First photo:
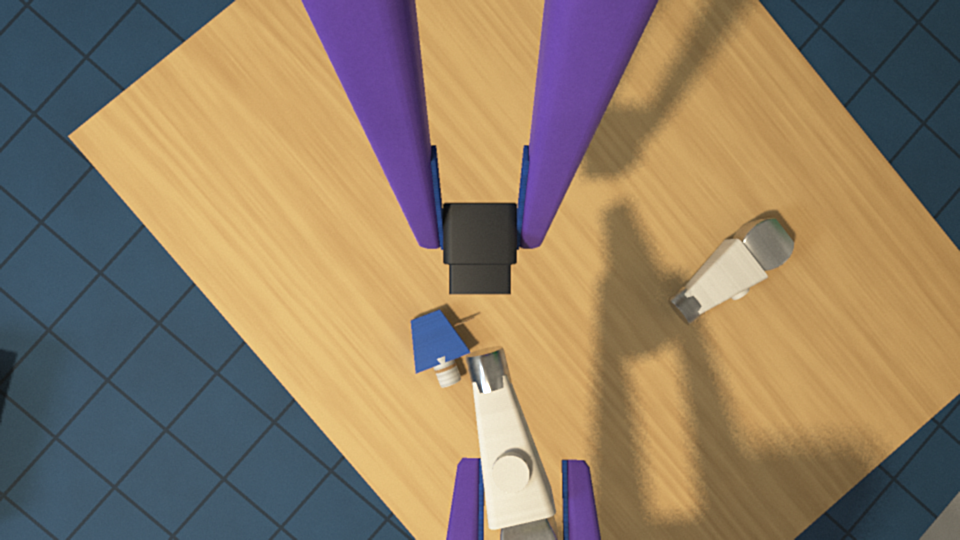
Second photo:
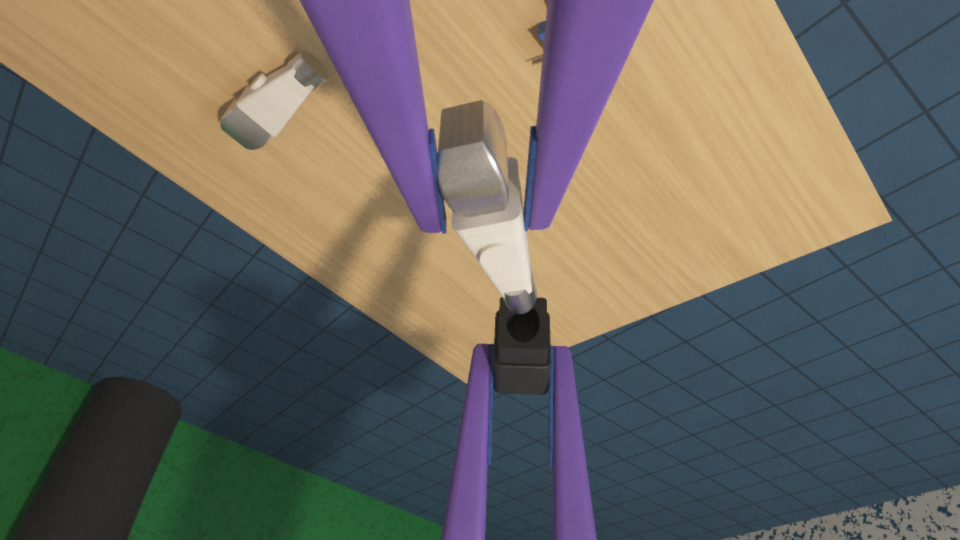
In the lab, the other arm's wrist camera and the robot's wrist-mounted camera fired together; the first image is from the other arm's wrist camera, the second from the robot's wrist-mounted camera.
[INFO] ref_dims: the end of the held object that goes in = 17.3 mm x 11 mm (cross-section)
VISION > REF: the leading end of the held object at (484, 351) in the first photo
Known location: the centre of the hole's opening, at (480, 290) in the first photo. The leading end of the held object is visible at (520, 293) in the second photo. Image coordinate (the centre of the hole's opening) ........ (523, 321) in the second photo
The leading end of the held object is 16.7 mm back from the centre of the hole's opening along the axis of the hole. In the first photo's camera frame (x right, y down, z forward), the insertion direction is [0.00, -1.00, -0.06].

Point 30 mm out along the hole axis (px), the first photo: (480, 396)
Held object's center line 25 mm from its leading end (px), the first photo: (505, 439)
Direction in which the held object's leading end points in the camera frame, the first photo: [-0.24, -0.97, 0.03]
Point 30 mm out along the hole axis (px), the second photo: (525, 257)
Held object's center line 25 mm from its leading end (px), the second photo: (502, 239)
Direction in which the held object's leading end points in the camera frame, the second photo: [0.26, 0.63, 0.73]
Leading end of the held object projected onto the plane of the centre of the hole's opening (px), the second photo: (519, 327)
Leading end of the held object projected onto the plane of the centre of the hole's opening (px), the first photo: (484, 291)
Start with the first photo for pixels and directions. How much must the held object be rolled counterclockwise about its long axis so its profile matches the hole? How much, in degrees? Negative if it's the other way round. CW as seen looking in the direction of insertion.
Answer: -2
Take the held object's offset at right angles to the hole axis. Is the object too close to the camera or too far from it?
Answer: Too close
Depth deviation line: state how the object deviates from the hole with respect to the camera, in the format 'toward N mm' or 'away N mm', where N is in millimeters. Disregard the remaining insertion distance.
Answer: toward 2 mm
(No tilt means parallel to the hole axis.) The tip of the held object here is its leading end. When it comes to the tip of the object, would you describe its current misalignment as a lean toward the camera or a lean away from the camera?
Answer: Away
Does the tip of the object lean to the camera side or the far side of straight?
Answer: It leans to the far side, by 5°.
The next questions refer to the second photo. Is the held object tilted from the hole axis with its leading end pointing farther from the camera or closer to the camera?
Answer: Farther
